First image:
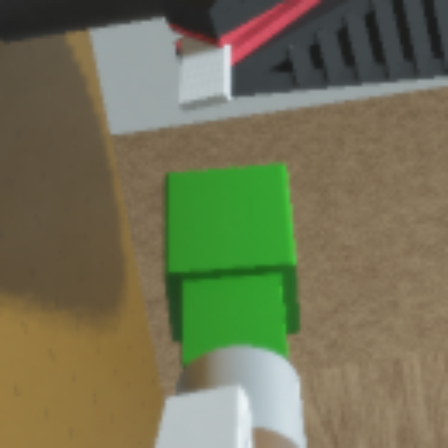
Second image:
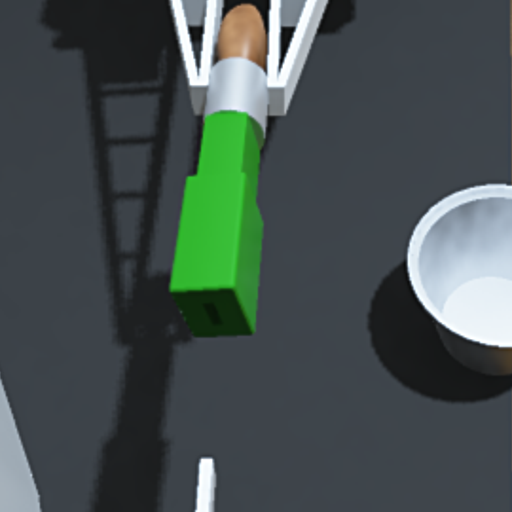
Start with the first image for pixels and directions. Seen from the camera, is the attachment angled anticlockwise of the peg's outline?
No
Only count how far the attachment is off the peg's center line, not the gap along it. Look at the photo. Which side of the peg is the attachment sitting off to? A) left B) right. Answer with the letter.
B
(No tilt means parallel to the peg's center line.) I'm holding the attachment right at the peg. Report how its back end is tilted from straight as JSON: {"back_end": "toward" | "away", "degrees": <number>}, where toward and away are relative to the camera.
{"back_end": "toward", "degrees": 2}
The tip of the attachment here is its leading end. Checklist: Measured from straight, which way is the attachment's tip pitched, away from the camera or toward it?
The tip is pitched 2° away from the camera.
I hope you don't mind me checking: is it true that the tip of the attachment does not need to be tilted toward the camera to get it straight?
No
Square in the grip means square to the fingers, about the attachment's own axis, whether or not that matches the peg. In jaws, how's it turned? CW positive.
+10°
